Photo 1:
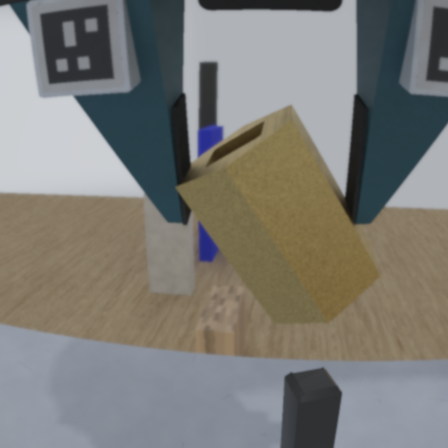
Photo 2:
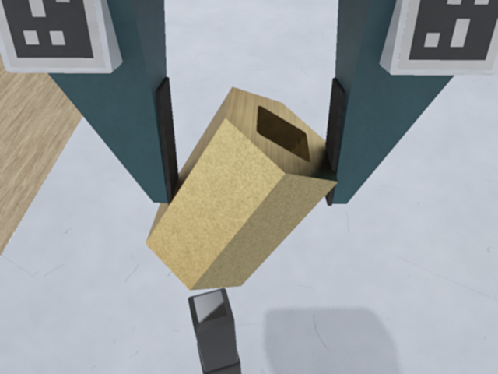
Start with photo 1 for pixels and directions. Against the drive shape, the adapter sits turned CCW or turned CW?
CW

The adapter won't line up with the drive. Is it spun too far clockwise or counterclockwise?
It's spun 22° too far clockwise.

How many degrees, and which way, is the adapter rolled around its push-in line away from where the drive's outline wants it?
22° clockwise.

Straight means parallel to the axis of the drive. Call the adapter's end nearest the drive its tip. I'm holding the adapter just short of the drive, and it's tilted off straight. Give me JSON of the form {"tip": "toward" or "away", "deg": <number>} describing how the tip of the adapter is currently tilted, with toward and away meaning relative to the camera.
{"tip": "away", "deg": 14}

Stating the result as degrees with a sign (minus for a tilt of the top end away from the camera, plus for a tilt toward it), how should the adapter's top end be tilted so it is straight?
-14°

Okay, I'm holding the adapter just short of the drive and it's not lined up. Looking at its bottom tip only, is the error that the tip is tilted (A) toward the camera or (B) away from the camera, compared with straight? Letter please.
B

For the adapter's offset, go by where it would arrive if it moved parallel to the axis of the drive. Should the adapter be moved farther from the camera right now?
Yes

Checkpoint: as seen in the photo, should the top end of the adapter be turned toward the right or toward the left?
right

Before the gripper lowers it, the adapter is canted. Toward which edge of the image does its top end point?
Left

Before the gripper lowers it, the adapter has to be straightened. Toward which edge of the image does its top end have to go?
Right

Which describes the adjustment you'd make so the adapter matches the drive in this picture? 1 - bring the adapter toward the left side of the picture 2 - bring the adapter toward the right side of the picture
1

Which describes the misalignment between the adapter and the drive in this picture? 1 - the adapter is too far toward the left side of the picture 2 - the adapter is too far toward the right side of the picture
2

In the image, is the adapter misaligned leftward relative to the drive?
No
